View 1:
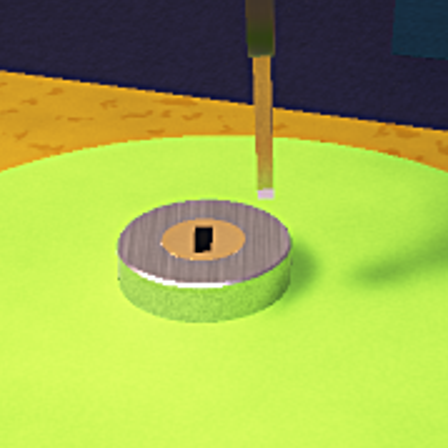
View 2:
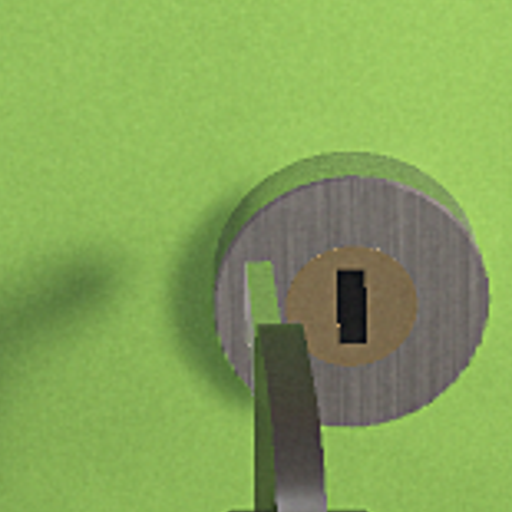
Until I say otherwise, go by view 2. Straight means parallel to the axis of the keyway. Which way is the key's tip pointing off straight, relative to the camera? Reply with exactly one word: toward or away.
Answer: toward
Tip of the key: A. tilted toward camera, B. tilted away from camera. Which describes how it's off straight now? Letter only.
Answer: A
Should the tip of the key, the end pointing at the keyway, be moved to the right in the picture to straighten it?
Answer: Yes
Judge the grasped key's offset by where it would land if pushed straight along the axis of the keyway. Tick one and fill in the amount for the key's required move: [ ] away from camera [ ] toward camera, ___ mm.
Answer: Away from camera, 9.9 mm
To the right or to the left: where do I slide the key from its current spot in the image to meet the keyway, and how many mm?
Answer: To the right, 9.6 mm
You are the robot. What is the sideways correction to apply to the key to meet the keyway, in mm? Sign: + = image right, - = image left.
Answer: +9.6 mm
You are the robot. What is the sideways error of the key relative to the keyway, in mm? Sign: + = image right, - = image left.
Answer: -9.6 mm
